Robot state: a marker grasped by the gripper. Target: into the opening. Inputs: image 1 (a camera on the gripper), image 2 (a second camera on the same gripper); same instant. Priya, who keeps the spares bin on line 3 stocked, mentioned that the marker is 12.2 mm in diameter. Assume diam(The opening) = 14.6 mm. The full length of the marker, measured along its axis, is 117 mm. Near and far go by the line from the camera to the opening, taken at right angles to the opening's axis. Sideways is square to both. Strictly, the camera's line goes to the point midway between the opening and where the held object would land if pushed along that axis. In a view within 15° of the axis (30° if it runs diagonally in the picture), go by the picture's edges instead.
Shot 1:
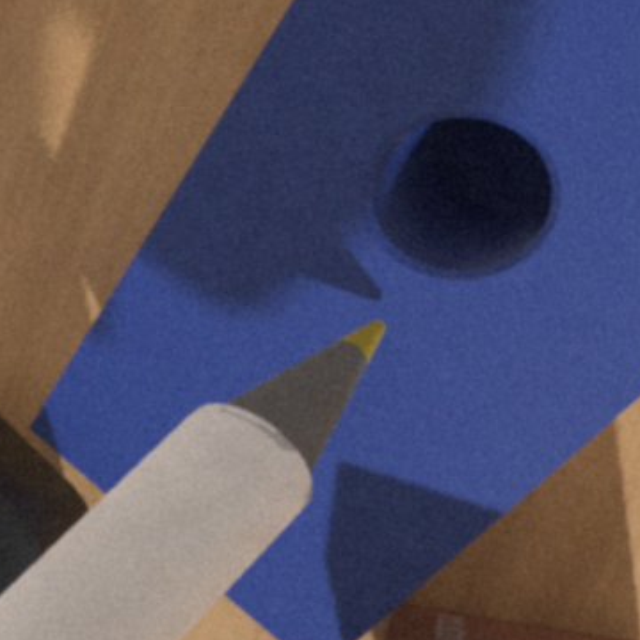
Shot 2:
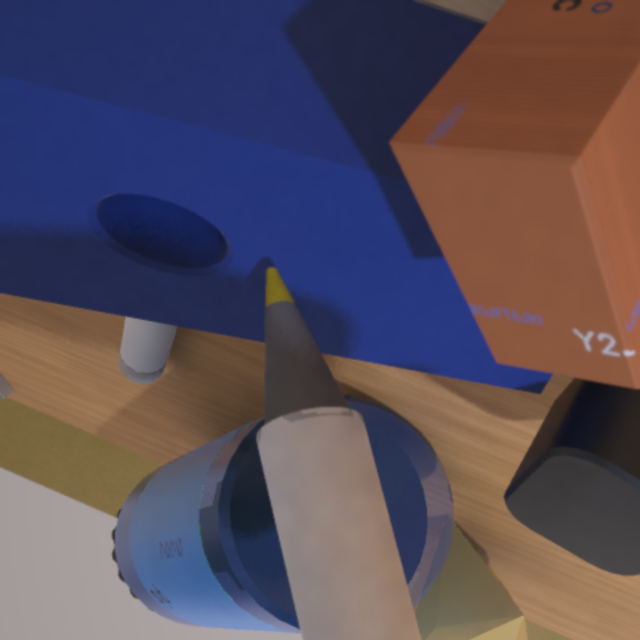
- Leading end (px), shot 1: [379, 324]
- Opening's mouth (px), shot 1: [454, 197]
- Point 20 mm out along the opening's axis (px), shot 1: [381, 257]
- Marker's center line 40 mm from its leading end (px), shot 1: [121, 585]
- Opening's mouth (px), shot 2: [162, 237]
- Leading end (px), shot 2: [271, 270]
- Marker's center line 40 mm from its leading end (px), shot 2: [346, 570]
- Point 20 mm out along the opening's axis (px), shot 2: [123, 379]
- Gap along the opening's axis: 2.8 mm
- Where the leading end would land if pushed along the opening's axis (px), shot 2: [275, 252]
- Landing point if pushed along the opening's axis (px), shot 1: [388, 316]

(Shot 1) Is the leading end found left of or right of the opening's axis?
Left

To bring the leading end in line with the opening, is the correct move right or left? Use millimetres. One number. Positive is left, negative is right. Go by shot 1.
-2.4

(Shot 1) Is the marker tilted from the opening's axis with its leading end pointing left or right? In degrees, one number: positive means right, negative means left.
8

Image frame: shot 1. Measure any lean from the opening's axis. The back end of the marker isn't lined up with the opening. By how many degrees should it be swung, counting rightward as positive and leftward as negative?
+8°

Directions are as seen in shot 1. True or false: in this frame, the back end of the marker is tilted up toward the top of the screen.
False

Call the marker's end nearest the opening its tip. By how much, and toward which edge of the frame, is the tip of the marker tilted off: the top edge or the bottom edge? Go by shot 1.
19° toward the top edge

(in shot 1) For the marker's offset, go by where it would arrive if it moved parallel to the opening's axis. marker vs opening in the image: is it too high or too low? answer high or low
low

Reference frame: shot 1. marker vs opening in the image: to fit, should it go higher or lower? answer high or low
high
